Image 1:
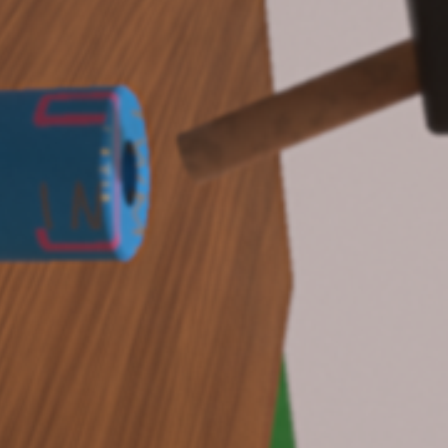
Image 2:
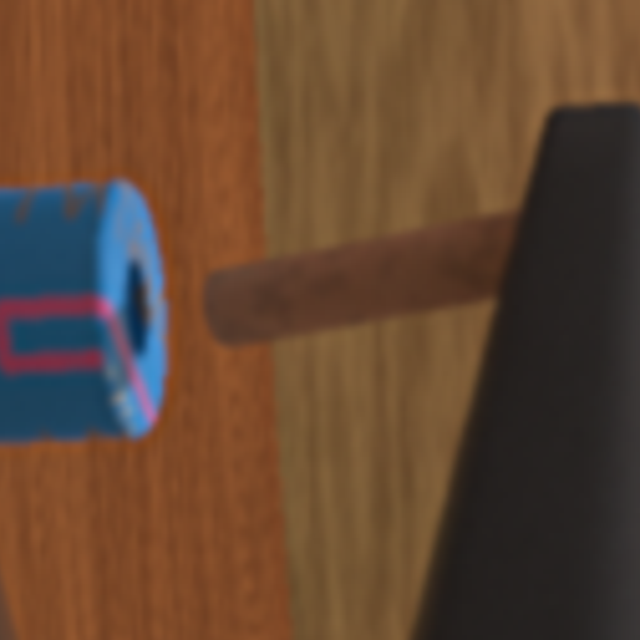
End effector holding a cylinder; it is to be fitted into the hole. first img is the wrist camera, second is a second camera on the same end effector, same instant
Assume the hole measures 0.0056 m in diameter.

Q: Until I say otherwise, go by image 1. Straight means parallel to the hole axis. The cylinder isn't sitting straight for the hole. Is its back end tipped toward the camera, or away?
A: Toward

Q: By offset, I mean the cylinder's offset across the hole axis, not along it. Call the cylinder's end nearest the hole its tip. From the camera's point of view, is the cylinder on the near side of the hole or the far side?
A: The near side.

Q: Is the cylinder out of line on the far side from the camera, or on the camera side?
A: On the camera side, 0.9 mm.

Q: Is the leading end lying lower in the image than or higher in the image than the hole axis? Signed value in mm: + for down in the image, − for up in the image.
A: -1.0

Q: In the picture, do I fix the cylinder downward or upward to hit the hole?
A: Fix it downward in the picture.

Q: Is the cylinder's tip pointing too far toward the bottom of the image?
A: Yes

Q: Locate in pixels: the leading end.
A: (189, 159)

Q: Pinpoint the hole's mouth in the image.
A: (129, 173)

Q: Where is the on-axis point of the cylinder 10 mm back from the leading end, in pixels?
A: (301, 112)

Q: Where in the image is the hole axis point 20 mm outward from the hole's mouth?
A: (371, 168)

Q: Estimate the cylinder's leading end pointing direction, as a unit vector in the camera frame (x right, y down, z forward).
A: [-0.93, 0.36, 0.11]

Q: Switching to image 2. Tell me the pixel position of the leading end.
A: (224, 309)

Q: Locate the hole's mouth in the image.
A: (137, 309)

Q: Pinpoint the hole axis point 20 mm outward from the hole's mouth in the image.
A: (490, 288)

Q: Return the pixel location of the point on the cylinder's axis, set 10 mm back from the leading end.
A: (380, 278)

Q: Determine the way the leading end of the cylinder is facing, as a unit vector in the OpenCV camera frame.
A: [-0.92, 0.19, 0.34]

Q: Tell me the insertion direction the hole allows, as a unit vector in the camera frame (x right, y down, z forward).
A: [-1.00, 0.06, 0.00]

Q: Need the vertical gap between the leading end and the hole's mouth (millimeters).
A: 5.3

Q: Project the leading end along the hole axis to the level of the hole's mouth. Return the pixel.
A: (131, 314)

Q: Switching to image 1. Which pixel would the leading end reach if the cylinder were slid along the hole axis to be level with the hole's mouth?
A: (126, 160)

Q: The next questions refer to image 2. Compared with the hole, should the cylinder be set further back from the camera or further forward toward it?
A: Further back
